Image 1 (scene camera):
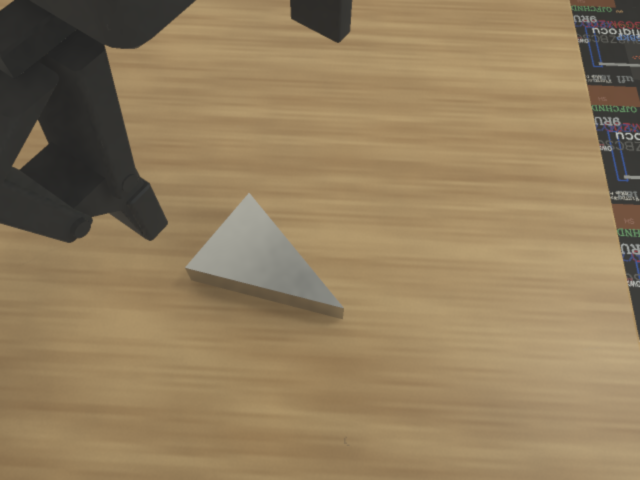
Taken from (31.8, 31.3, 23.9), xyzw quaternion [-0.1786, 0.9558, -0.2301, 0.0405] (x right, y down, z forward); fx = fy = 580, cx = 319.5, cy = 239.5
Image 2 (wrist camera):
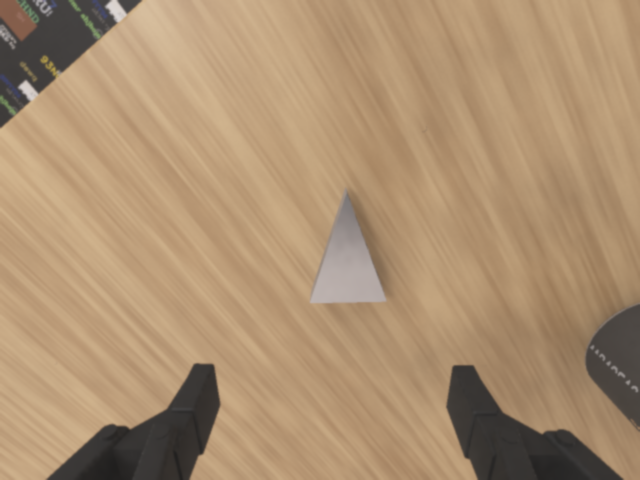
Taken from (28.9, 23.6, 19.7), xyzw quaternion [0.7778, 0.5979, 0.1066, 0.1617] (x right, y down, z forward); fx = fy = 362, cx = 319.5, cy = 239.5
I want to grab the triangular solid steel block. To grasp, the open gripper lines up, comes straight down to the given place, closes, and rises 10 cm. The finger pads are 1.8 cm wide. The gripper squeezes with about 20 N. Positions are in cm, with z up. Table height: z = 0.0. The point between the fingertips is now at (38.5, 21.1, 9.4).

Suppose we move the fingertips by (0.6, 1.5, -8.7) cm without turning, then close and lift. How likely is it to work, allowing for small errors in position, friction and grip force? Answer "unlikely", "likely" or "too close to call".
likely

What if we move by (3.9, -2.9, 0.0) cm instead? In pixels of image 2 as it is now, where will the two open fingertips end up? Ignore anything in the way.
(187, 467) and (390, 470)

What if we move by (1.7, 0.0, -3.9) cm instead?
(253, 350) and (428, 351)
